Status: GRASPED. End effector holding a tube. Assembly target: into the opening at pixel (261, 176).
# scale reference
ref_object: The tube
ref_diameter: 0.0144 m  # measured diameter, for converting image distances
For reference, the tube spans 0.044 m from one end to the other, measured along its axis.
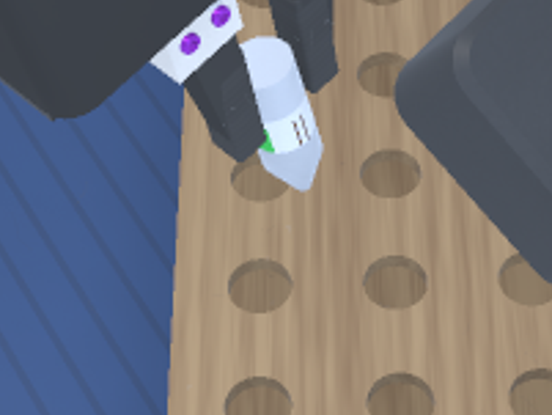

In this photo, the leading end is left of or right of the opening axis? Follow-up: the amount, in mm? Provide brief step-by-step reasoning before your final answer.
Leading end at (303, 184), opening at (261, 176)
Gap along the axis ≈ 11.6 mm
Pushed straight in, it lands at (305, 213)
Its miss has a component of 40.5 px right
Scale that way ≈ 4.09 px/mm
Offset = 40.5 / 4.09 = 9.9 mm
So: right, 9.9 mm
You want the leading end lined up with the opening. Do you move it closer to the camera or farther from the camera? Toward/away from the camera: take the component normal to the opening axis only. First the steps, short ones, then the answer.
Leading end at (303, 184), opening at (261, 176)
Gap along the axis ≈ 11.6 mm
Pushed straight in, it lands at (305, 213)
Its miss has a component of 40.4 px closer to the camera
Scale that way ≈ 3.31 px/mm
Offset = 40.4 / 3.31 = 12.2 mm
So: farther
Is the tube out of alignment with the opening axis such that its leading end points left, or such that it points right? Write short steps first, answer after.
Leading end at (303, 184)
30 mm back along its center line: (274, 104)
If it were straight, that would be at (297, 103)
The difference has a component of 22.5 px left
At about 4.58 px/mm, that's 22.5 / 4.58 = 4.9 mm
Its rear end leans asin(4.9 / 30) = 9° that way, so its leading end points right
So: right
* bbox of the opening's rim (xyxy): [230, 152, 292, 201]
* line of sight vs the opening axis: 37°
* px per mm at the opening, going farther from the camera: 3.2
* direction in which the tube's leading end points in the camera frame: [0.16, 0.52, 0.84]
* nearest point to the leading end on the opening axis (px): (258, 147)
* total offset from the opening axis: 15.7 mm
